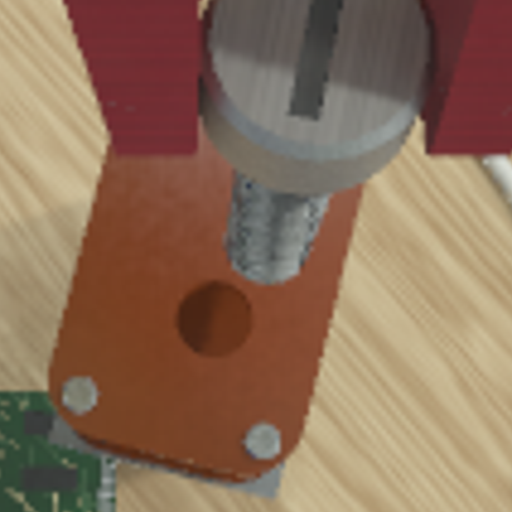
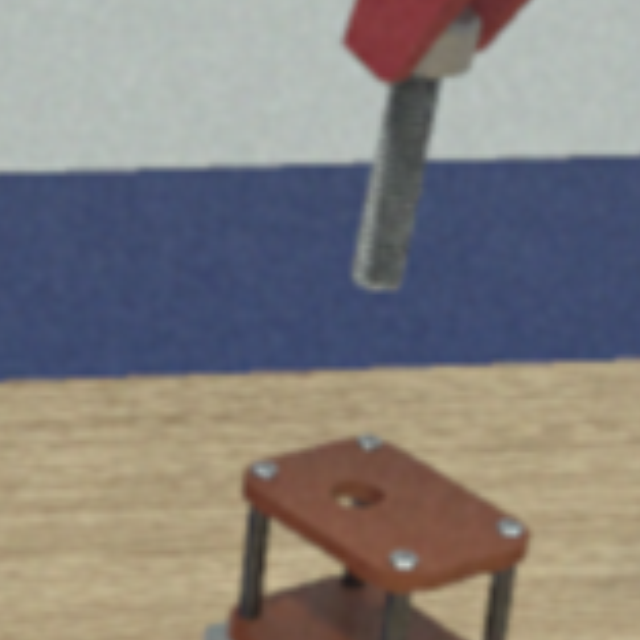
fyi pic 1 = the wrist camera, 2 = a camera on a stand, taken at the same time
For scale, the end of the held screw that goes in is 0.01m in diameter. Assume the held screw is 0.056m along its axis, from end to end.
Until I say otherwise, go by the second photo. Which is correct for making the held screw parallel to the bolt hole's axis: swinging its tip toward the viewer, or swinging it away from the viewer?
toward

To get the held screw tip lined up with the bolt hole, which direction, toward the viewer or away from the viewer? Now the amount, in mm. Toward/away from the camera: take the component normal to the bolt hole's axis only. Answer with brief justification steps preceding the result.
Tip at (376, 279), bolt hole at (357, 493)
Gap along the axis ≈ 48.5 mm
Pushed straight in, it lands at (349, 503)
Its miss has a component of 10.4 px toward the viewer
Scale that way ≈ 2.24 px/mm
Offset = 10.4 / 2.24 = 4.6 mm
Answer: away, 4.6 mm

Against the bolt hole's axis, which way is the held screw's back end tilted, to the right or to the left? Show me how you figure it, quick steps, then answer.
Tip at (376, 279)
30 mm back along its center line: (404, 137)
If it were straight, that would be at (393, 132)
The difference has a component of 11.5 px to the right
At about 5.36 px/mm, that's 11.5 / 5.36 = 2.1 mm
Its back end leans asin(2.1 / 30) = 4° that way, so its tip points to the left
Answer: right
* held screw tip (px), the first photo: (267, 244)
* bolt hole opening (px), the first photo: (214, 319)
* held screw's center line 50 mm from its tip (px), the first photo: (311, 70)
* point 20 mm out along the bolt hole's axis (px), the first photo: (219, 297)
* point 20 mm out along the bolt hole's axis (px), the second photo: (367, 403)
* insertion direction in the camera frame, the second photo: [-0.11, 0.90, 0.43]
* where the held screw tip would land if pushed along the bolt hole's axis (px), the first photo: (245, 308)

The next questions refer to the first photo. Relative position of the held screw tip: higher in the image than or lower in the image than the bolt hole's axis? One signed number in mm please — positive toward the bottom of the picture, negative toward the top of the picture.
-1.5

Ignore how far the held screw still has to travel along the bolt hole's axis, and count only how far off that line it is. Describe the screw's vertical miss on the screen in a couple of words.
Too far up
